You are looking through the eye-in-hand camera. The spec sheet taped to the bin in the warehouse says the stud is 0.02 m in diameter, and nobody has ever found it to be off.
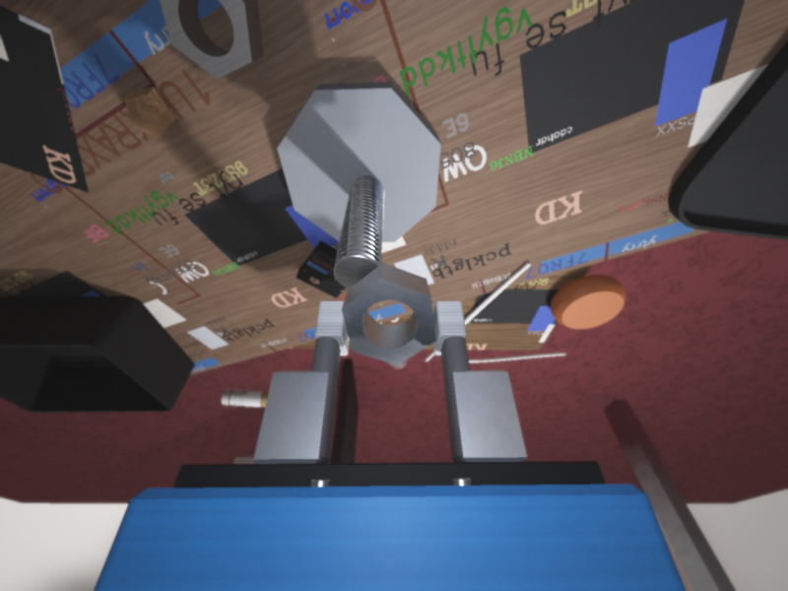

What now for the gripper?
Swing the held hex nut's back end 2 degrees right and 20 degrees farther from the camera, pivoting on its leading end. Shift the held hex nut 14.5 mm left and 9.0 mm closer to the camera. Then slide it straight on.
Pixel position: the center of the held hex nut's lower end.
[390, 304]
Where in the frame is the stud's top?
[357, 274]
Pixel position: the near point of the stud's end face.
[357, 256]
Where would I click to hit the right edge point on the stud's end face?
[379, 275]
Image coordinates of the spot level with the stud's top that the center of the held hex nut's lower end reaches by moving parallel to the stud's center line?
[390, 292]
